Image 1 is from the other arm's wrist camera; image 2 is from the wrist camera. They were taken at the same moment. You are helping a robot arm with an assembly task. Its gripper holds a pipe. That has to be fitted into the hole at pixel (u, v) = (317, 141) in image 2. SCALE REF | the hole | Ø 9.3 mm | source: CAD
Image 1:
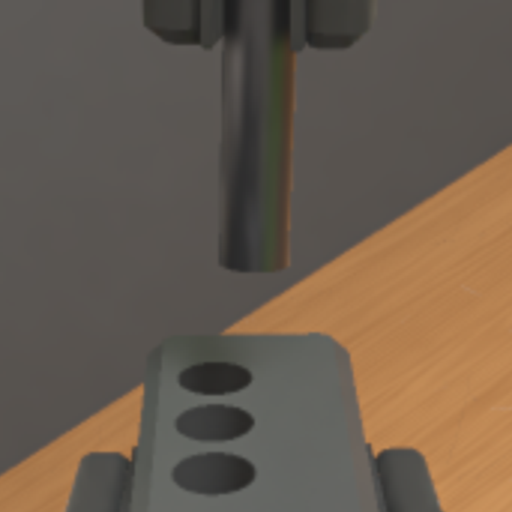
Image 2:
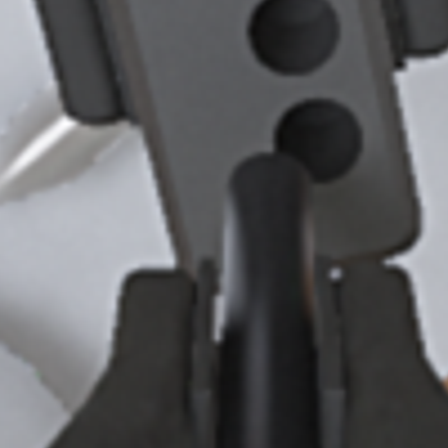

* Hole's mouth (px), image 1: (215, 378)
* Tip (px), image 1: (253, 263)
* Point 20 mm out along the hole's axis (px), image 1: (211, 223)
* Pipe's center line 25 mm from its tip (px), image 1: (259, 41)
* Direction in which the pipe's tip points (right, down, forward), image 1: [-0.02, 0.91, 0.41]
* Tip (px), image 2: (269, 190)
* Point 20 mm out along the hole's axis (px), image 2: (324, 208)
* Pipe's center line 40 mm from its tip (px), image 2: (268, 417)
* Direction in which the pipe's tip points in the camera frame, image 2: [0.03, -0.52, 0.86]
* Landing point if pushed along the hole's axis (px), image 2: (268, 139)
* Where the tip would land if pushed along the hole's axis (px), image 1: (254, 382)
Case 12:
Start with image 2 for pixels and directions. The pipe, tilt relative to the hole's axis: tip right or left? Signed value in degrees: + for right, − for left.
1.2
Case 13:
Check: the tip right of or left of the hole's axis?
Left
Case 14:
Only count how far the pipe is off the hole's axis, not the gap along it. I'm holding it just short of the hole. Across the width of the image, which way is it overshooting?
To the left.
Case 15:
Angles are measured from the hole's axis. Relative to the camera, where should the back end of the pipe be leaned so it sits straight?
Toward the camera
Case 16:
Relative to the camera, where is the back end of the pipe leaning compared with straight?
Away from the camera
